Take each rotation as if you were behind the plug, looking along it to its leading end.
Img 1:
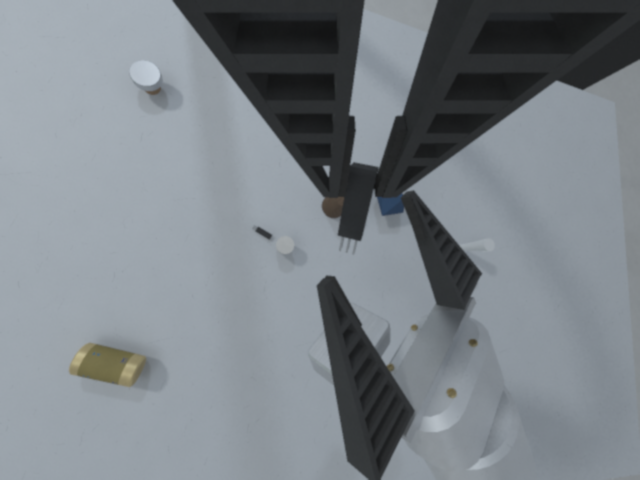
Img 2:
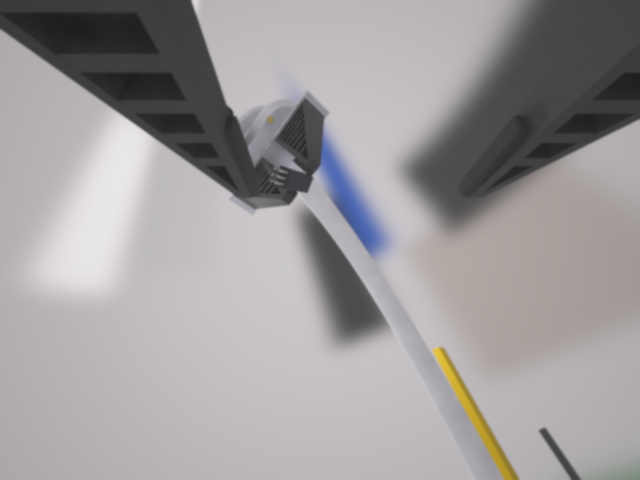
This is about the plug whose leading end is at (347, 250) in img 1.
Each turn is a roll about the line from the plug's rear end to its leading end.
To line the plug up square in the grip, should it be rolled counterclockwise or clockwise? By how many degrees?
Counterclockwise, 16 deg
